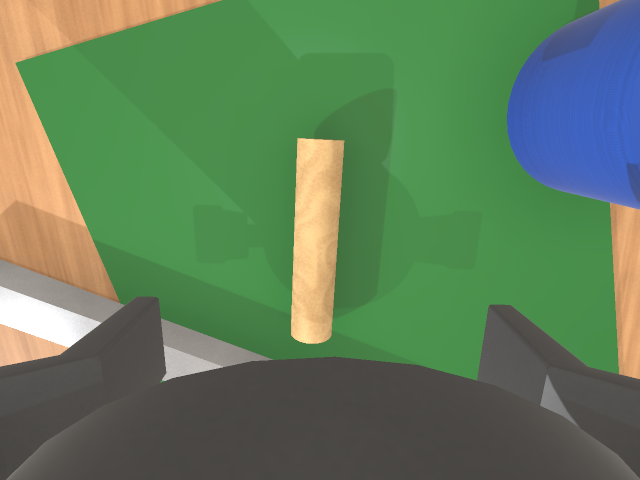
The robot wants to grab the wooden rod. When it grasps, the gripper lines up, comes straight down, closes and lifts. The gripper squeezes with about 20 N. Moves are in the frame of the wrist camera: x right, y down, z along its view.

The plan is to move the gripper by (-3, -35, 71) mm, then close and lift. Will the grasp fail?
Yes.
